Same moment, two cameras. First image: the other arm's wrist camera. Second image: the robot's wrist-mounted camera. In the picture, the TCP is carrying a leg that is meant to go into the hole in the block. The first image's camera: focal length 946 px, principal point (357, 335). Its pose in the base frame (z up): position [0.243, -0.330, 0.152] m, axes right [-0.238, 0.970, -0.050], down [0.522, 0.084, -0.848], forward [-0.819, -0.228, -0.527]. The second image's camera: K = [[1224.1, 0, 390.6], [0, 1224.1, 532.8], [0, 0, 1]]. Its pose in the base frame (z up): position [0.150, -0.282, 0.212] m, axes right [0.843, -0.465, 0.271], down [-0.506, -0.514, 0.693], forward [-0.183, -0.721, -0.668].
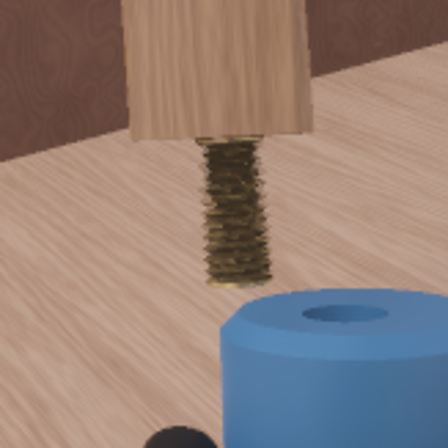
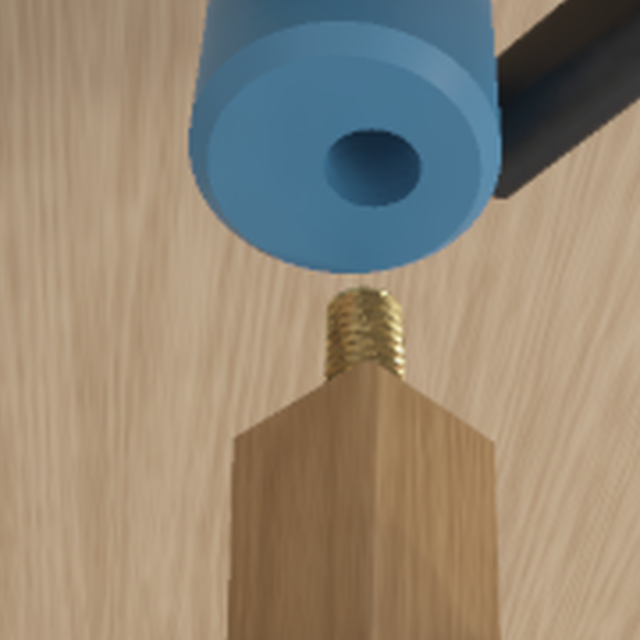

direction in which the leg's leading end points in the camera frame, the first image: [0.05, 0.98, 0.21]
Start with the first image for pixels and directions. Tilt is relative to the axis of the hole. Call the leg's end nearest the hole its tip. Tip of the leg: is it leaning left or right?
Right.
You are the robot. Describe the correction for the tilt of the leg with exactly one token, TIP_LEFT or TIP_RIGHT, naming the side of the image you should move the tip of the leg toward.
TIP_LEFT
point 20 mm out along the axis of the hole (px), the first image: (345, 152)
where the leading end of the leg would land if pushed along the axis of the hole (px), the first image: (240, 291)
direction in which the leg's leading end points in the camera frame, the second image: [-0.01, -0.86, 0.51]
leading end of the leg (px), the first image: (240, 283)
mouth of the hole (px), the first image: (345, 313)
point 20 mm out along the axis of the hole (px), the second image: (369, 299)
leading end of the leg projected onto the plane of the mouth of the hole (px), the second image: (364, 304)
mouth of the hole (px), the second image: (372, 169)
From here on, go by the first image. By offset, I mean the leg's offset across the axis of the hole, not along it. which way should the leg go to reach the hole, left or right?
right
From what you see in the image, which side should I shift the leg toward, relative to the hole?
The right
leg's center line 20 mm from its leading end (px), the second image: (364, 441)
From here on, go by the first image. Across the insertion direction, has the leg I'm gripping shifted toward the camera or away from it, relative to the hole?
It has shifted away from the camera.
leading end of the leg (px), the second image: (364, 311)
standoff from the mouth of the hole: 1.2 mm
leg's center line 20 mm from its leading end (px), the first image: (229, 139)
